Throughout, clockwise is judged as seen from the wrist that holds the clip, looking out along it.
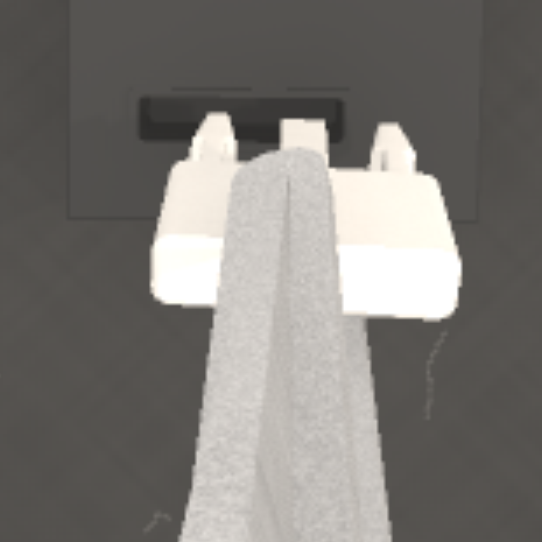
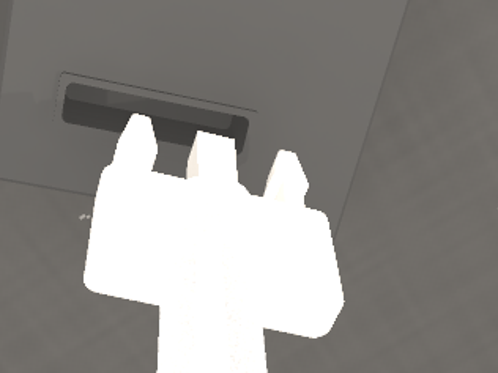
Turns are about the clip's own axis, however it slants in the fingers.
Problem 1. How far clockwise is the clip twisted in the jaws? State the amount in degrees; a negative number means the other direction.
17.7
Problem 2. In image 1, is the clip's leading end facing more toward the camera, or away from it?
away
